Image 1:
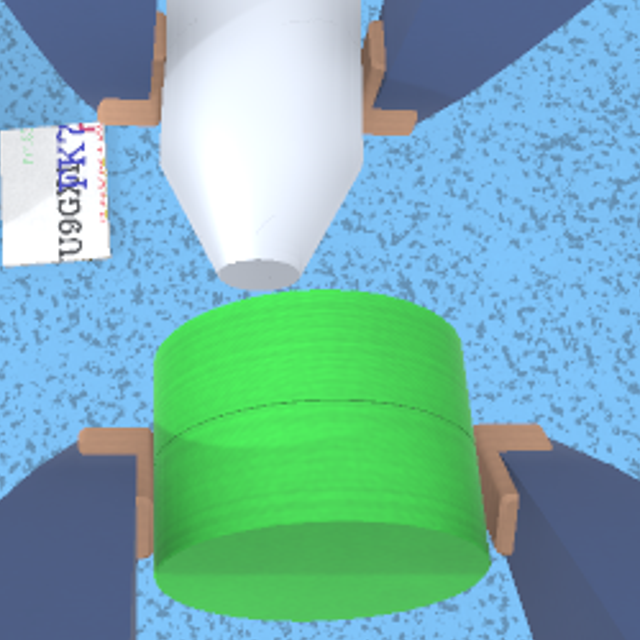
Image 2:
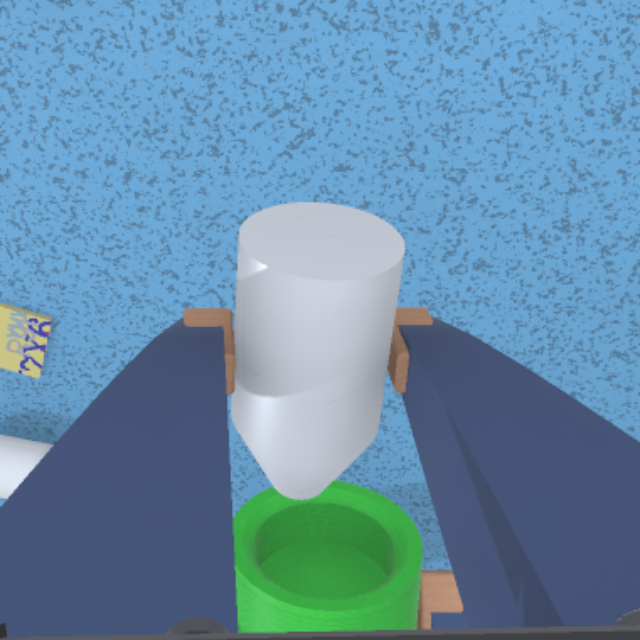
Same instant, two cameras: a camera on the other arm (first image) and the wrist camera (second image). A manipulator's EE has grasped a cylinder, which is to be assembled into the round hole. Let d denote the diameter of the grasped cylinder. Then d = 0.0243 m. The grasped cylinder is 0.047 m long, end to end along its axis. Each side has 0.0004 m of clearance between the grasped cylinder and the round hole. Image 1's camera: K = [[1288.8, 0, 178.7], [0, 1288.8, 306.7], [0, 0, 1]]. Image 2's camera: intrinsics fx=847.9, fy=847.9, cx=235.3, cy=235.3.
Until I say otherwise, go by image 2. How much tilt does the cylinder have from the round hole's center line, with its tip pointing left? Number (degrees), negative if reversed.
3
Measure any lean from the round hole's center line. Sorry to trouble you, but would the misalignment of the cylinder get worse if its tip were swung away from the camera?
Yes
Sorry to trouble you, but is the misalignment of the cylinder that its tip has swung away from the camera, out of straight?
Yes
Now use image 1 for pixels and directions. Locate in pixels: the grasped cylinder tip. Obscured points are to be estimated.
[259, 275]
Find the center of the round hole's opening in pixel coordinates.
[306, 365]
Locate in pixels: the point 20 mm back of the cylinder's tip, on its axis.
[261, 123]
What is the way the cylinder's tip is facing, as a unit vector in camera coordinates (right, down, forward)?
[-0.04, 0.93, -0.36]
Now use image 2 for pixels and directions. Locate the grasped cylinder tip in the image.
[298, 479]
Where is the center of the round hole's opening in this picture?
[324, 538]
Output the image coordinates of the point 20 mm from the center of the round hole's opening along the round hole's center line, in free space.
[327, 440]
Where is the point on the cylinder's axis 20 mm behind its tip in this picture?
[307, 386]
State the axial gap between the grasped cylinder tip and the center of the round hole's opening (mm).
12
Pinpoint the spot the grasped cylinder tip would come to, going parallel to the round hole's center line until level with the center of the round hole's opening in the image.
[297, 536]
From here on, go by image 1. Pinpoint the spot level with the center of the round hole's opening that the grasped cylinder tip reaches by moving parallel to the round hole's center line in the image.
[263, 367]
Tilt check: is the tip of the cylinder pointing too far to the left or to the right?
left
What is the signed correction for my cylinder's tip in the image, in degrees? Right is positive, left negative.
4°
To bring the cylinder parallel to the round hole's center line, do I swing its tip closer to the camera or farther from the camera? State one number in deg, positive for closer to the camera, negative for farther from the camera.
7
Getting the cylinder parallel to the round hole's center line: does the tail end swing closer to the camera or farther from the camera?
farther
